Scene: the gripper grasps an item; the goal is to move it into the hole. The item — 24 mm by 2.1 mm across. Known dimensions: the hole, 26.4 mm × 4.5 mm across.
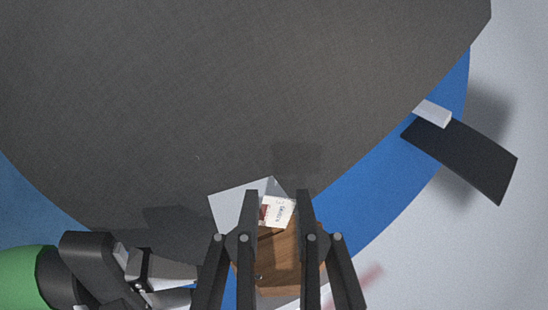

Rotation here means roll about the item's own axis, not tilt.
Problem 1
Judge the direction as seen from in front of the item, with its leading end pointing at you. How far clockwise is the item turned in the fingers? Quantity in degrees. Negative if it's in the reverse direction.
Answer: 1.3
